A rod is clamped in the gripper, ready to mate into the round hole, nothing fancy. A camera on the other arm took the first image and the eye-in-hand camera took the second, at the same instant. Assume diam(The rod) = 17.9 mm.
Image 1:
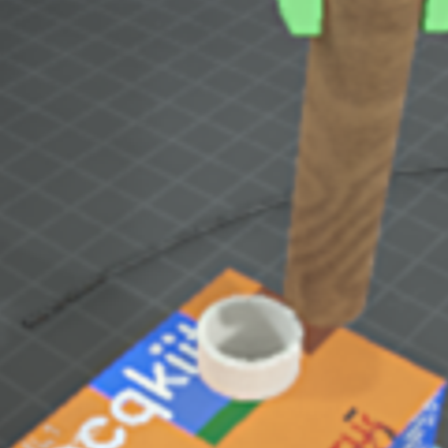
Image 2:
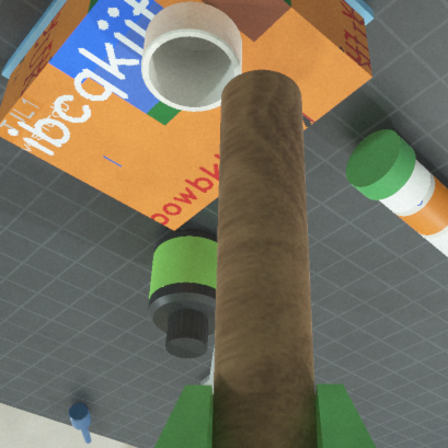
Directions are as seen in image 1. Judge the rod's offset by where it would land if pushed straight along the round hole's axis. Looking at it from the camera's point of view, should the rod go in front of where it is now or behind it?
front
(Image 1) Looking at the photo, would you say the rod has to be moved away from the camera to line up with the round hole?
No
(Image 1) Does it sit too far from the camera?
Yes.
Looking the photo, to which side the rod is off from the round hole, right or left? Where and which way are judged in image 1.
Right
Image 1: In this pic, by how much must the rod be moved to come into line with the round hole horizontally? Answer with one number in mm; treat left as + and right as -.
+15.8 mm
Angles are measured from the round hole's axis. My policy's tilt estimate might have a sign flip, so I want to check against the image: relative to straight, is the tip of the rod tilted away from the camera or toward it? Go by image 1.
The tip is tilted away from the camera.
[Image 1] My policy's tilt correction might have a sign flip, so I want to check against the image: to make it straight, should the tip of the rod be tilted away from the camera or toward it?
The tip should be tilted toward the camera.
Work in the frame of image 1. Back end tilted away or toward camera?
toward
